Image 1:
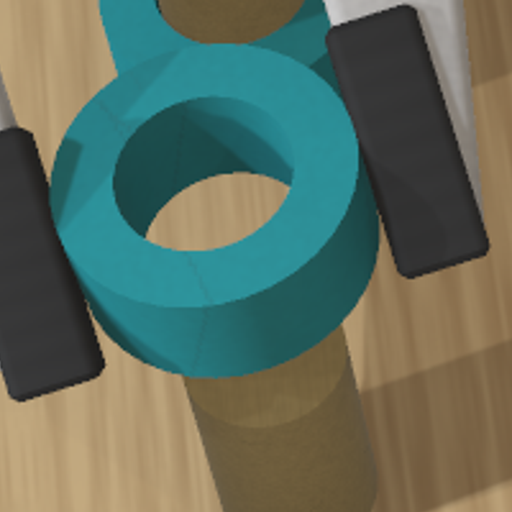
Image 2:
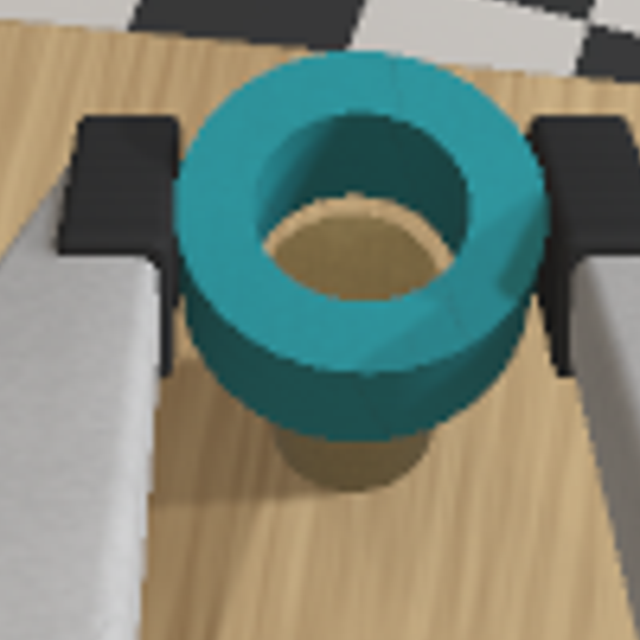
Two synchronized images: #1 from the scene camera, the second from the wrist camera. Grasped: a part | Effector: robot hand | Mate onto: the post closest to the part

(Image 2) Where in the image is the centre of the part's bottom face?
(355, 285)

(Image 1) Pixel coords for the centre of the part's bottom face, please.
(230, 248)

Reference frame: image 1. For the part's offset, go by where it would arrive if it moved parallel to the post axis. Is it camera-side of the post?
No.

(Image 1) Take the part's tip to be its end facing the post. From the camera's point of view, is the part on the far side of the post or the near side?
The far side

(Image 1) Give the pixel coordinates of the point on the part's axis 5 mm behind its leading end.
(215, 208)

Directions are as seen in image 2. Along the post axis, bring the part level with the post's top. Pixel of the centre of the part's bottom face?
(355, 346)

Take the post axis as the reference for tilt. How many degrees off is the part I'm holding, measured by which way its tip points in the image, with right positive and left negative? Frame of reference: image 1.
2°

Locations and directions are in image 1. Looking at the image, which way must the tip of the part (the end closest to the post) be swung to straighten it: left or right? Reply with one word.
left

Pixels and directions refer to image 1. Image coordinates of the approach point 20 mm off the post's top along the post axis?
(219, 192)

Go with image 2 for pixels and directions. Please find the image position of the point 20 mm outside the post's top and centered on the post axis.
(348, 121)

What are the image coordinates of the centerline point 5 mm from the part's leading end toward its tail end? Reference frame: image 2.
(358, 243)

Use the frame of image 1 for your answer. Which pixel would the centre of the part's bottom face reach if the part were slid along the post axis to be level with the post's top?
(247, 311)

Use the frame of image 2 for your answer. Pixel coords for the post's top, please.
(351, 293)

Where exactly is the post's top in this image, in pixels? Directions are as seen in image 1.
(263, 354)
